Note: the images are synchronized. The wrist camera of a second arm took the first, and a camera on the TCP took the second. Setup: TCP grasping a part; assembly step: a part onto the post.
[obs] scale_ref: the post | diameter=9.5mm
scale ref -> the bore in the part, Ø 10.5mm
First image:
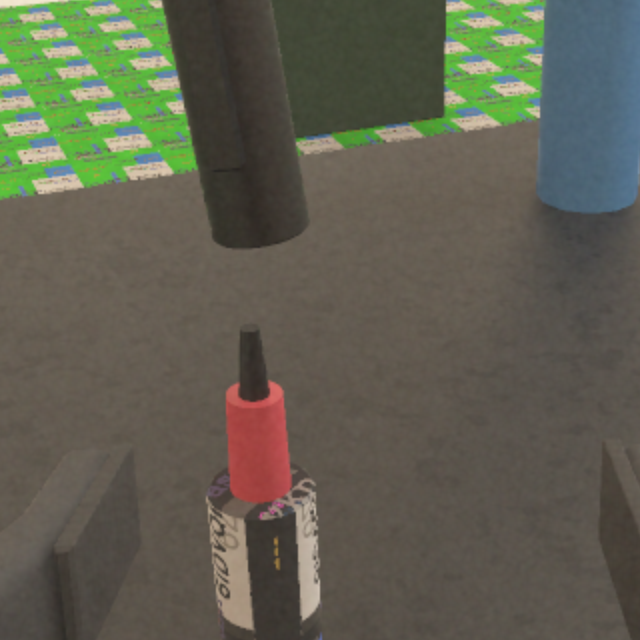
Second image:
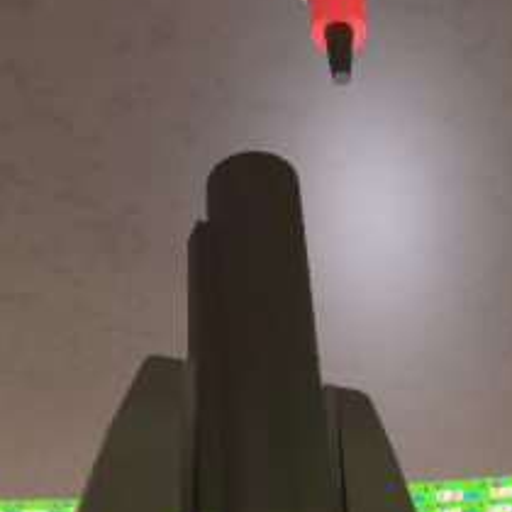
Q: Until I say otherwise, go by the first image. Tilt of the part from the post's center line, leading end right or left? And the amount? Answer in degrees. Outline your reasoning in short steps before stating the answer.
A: Leading end at [261, 230]
20 mm back along its center line: [231, 76]
If it were straight, that would be at [251, 77]
The difference has a component of 20.2 px left
At about 8.27 px/mm, that's 20.2 / 8.27 = 2.4 mm
Its tail end leans asin(2.4 / 20) = 7° that way, so its leading end points right
=> Right, 7°
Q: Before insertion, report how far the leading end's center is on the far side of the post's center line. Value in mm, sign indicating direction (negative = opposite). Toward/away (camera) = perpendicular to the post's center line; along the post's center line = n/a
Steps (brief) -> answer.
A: The first image: leading end at [261, 230], post at [249, 327]
The second image: leading end at [252, 184], post at [341, 78]
Let g be the gap along the axis, d the offset away from the first image's camera, and s the offset to the right in the first image
s ≈ 2.5 mm
In the first image it looks 12.4 mm out along the axis: 0.89 g + 0.45 d = 12.4
In the second image it looks -13.0 mm across the axis (right is positive): 0.98 d - 0.19 s = -13.0
Solving: g = 20.4 mm, d = -12.8 mm
=> -12.8
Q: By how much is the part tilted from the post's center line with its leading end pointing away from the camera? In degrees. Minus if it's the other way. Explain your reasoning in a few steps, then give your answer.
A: Leading end at [261, 230]
20 mm back along its center line: [231, 76]
If it were straight, that would be at [251, 77]
The difference has a component of 2.9 px away from the camera
At about 2.48 px/mm, that's 2.9 / 2.48 = 1.2 mm
Its tail end leans asin(1.2 / 20) = 3° that way, so its leading end points toward the camera
=> -3
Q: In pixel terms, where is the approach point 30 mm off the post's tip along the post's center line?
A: [235, 126]
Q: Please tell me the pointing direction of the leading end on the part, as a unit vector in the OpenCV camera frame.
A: [0.13, 0.86, 0.50]
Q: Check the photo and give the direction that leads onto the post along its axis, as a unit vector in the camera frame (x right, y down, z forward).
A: [0.01, 0.84, 0.54]
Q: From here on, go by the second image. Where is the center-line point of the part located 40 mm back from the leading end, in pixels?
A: [268, 436]
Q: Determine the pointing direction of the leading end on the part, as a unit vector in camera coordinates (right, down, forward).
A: [-0.05, -0.82, 0.57]
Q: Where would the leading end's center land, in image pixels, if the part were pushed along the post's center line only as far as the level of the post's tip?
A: [256, 83]
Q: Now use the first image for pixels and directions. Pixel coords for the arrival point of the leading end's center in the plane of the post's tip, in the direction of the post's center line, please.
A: [270, 369]
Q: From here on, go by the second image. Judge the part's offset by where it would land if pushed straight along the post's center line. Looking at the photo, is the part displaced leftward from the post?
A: Yes
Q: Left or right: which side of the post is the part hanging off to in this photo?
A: left
